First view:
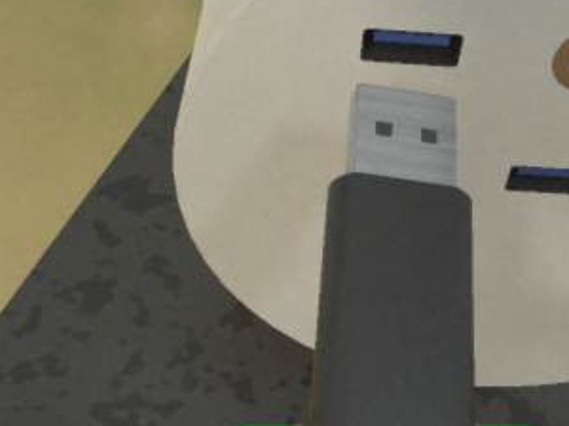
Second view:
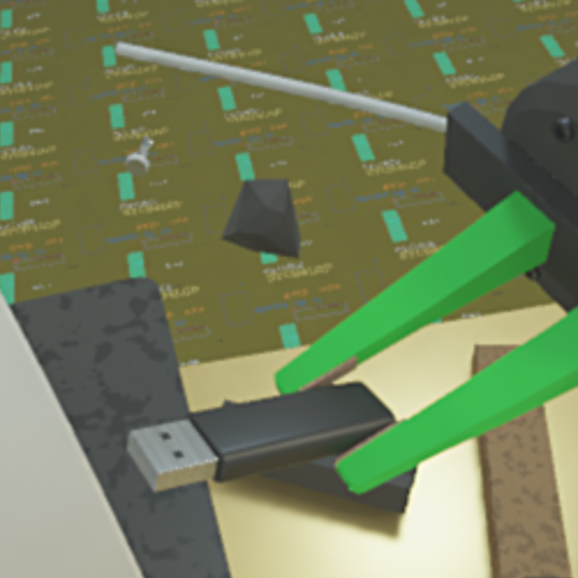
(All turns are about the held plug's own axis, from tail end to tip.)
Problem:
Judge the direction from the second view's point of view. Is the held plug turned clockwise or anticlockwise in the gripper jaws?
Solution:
anticlockwise
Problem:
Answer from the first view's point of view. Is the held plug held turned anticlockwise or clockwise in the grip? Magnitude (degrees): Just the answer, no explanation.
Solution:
clockwise, 11°
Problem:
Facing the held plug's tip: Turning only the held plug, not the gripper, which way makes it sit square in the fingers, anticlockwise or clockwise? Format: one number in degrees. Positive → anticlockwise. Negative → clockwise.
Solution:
-11
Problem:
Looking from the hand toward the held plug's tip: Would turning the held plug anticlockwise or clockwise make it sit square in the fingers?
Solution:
anticlockwise
